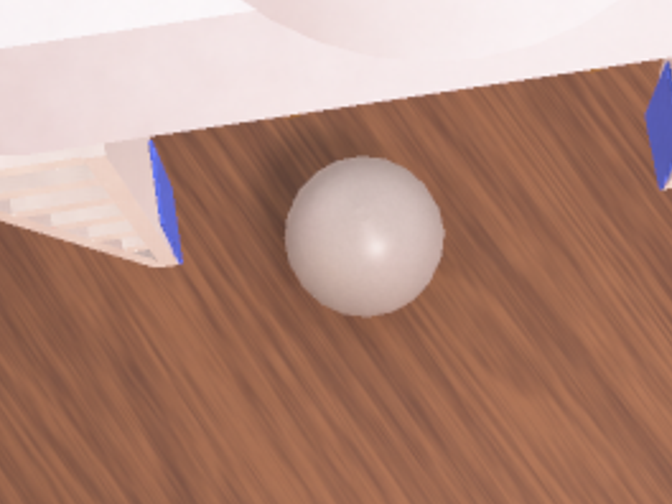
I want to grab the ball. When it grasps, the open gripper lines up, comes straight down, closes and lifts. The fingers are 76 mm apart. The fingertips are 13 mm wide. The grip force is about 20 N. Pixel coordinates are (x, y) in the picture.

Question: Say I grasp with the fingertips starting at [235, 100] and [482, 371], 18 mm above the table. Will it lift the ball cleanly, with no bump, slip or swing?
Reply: Yes.
